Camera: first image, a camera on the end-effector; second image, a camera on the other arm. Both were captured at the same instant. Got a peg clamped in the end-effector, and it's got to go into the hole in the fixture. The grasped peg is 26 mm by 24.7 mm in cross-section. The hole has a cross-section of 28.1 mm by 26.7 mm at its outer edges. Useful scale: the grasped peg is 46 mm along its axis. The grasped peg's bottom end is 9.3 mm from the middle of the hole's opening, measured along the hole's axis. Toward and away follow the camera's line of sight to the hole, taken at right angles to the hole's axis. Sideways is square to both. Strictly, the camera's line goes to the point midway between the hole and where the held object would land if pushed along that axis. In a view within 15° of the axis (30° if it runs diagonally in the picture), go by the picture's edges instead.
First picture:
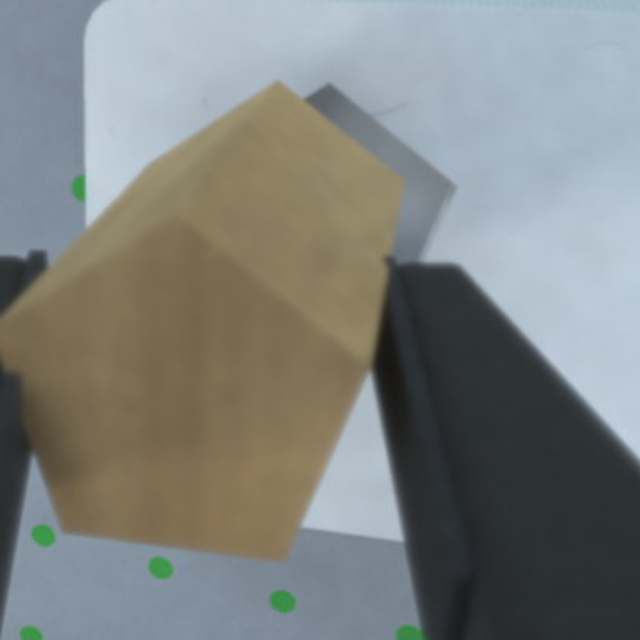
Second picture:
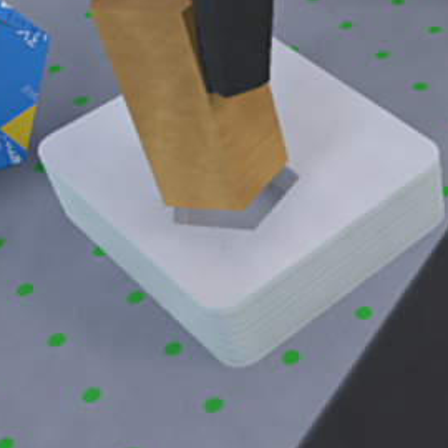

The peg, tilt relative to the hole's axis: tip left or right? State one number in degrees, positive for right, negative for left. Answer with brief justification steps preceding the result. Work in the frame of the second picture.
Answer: Tip at (221, 170)
30 mm back along its center line: (183, 50)
If it were straight, that would be at (186, 52)
The difference has a component of 2.6 px left
At about 5.61 px/mm, that's 2.6 / 5.61 = 0.5 mm
Its back end leans asin(0.5 / 30) = 1° that way, so its tip points right
Answer: 1

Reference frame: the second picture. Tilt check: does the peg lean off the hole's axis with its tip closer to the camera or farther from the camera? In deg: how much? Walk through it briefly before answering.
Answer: Tip at (221, 170)
30 mm back along its center line: (183, 50)
If it were straight, that would be at (186, 52)
The difference has a component of 2.7 px farther from the camera
At about 3.2 px/mm, that's 2.7 / 3.2 = 0.8 mm
Its back end leans asin(0.8 / 30) = 2° that way, so its tip points closer to the camera
Answer: closer, 2°

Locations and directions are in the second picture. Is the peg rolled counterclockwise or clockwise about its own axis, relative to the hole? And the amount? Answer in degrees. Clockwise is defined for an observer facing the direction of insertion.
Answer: 0°

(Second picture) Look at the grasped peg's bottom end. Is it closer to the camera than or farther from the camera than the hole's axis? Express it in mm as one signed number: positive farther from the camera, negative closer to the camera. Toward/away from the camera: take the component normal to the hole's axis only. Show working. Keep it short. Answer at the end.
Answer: The second picture: tip at (221, 170), hole at (231, 186)
The first picture: tip at (272, 211), hole at (322, 216)
Let g be the gap along the axis, d the offset away from the second picture's camera, and s the offset to the right in the second picture
s ≈ -1.0 mm
In the second picture it looks 3.6 mm out along the axis: 0.74 g + 0.68 d = 3.6
In the first picture it looks -4.8 mm across the axis (right is positive): 1.0 d - 0.05 s = -4.8
Solving: g = 9.3 mm, d = -4.8 mm
Answer: -4.8
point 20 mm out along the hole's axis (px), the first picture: (292, 277)
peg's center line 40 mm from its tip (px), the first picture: (192, 368)
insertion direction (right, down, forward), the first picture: [0.25, -0.30, 0.92]
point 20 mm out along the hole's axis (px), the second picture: (210, 115)
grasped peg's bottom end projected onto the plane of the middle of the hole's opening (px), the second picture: (231, 202)
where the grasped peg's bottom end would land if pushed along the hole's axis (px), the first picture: (287, 187)

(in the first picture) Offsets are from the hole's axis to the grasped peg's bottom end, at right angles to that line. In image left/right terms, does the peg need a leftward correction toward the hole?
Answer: No

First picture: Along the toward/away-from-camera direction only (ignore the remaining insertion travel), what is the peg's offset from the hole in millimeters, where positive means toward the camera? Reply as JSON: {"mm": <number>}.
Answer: {"mm": 1.0}

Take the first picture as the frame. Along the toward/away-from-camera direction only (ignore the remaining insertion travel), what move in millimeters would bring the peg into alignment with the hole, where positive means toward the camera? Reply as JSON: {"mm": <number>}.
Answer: {"mm": -1.0}
